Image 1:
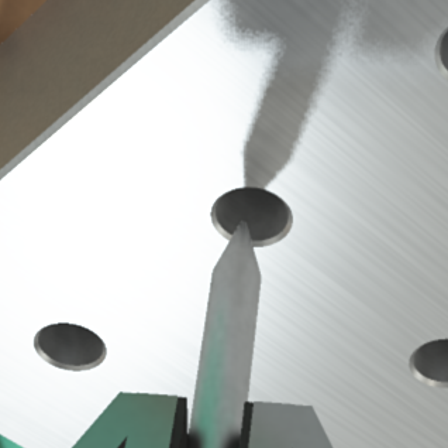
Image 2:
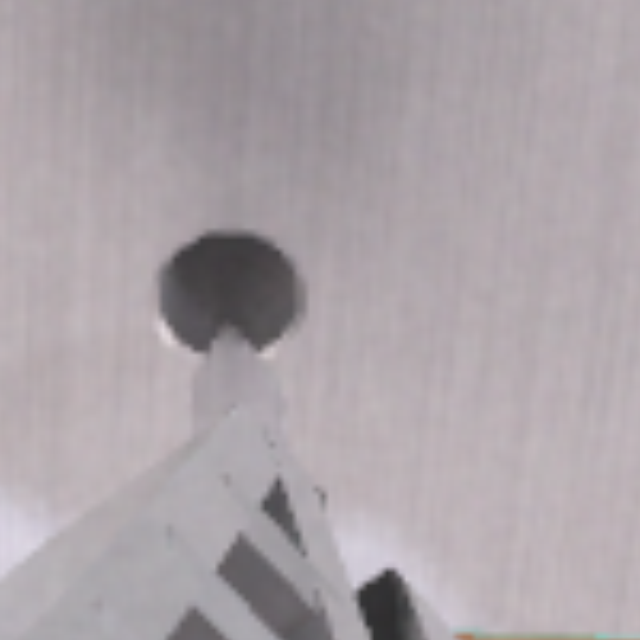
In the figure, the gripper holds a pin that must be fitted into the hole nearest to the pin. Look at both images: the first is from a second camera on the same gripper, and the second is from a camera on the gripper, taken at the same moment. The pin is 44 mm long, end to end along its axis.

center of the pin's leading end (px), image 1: (243, 223)
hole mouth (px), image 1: (251, 217)
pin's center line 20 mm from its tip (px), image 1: (219, 409)
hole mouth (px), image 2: (229, 299)
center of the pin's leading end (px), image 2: (228, 330)
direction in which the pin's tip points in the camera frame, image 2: [-0.01, -0.43, 0.90]
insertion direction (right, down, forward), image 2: [-0.01, -0.43, 0.90]
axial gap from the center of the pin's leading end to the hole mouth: 1.4 mm
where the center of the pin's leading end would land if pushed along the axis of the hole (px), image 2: (227, 316)
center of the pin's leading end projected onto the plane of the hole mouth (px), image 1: (244, 212)

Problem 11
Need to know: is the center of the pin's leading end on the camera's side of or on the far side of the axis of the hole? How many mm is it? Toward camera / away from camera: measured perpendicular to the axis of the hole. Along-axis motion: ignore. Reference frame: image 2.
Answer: far side, 0.8 mm
